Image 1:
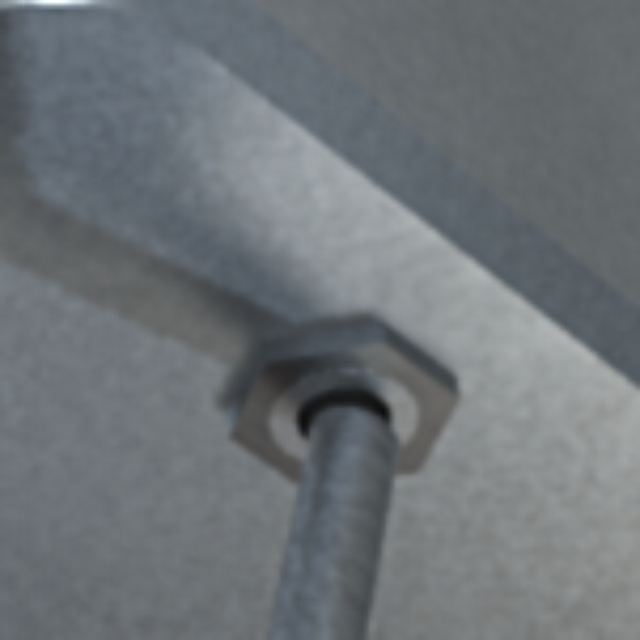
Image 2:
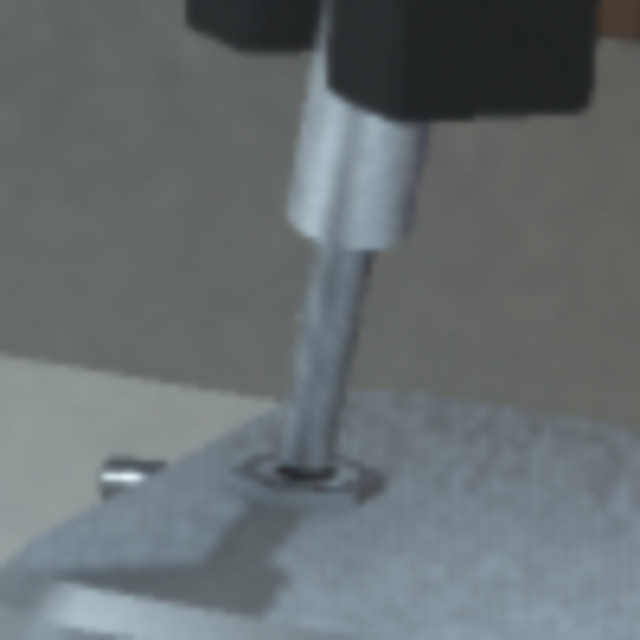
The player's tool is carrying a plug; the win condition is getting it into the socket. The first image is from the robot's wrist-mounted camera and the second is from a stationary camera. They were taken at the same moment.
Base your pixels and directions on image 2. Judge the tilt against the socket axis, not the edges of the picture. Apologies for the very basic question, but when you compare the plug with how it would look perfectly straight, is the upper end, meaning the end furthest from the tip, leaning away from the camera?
No
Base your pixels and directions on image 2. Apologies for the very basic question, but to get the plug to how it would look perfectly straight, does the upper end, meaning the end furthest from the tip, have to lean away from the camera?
Yes
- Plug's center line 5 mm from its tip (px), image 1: (337, 529)
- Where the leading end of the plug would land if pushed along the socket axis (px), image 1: (356, 415)
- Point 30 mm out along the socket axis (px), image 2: (337, 20)
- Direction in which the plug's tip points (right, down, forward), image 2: [-0.13, 0.83, 0.54]
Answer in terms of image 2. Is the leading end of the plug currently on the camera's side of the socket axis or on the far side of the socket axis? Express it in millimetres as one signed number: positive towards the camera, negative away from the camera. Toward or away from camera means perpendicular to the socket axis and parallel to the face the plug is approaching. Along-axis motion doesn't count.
-0.4
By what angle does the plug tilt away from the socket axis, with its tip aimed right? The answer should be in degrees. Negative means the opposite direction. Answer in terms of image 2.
-6.1
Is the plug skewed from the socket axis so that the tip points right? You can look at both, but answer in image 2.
No
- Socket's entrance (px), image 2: (307, 472)
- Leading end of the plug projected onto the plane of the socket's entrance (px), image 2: (302, 470)
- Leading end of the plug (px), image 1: (357, 426)
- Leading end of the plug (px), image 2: (302, 462)
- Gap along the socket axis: 0.5 mm
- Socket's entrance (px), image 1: (344, 418)
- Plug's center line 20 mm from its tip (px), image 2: (354, 192)
